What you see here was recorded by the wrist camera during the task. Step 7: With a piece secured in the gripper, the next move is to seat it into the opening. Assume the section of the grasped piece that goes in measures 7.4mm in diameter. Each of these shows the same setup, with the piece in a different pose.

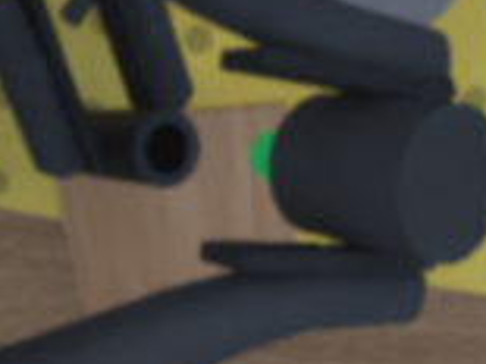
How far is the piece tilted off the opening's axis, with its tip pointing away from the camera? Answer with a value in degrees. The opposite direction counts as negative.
0.0
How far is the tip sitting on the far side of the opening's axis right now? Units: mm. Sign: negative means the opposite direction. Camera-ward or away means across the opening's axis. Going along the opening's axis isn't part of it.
+5.0
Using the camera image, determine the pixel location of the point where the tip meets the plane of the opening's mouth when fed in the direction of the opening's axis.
[194, 148]

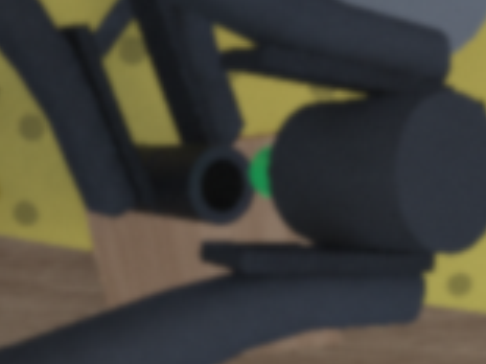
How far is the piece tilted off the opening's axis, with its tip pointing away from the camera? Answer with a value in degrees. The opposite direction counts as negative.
-0.1
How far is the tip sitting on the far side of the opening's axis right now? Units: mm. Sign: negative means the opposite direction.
+0.5
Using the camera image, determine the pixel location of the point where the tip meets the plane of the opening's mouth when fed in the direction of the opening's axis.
[227, 169]
